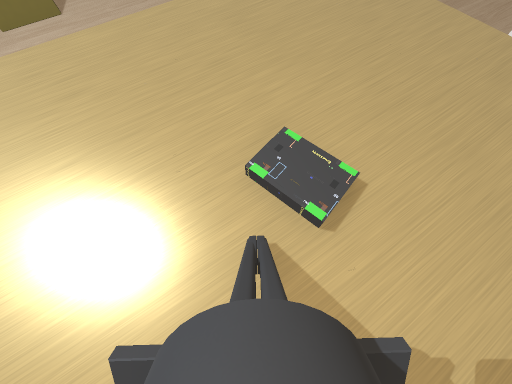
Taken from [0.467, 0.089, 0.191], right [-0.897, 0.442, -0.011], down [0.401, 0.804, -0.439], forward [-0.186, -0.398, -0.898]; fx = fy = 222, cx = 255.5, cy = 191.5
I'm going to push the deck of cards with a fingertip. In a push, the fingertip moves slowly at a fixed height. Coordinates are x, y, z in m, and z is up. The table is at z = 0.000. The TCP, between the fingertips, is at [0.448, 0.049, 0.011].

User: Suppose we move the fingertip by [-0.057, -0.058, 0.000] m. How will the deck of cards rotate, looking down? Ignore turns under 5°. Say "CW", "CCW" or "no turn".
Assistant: CW

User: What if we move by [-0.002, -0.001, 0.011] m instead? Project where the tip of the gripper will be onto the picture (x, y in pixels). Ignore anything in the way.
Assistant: [258, 235]

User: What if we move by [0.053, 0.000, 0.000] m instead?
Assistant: [195, 270]

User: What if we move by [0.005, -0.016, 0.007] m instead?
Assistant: [242, 223]
